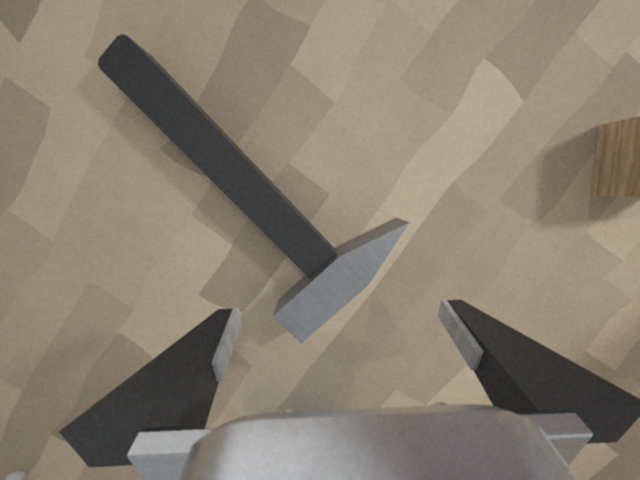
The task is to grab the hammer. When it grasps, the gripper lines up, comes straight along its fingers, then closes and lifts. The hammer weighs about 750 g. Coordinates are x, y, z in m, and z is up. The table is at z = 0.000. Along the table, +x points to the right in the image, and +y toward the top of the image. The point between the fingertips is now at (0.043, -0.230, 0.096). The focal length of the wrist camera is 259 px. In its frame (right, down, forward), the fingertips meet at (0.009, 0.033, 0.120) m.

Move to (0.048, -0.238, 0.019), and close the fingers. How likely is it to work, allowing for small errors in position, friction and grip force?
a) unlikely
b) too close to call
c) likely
b

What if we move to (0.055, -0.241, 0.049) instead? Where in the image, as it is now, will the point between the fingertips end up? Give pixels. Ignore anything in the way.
(350, 293)

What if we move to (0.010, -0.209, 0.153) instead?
(221, 349)

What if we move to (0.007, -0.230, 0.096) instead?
(262, 312)

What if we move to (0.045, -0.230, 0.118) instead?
(349, 339)

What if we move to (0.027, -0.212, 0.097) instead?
(304, 275)

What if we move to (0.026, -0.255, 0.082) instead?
(303, 343)

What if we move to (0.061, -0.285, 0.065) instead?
(361, 369)

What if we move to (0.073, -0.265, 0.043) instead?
(375, 322)
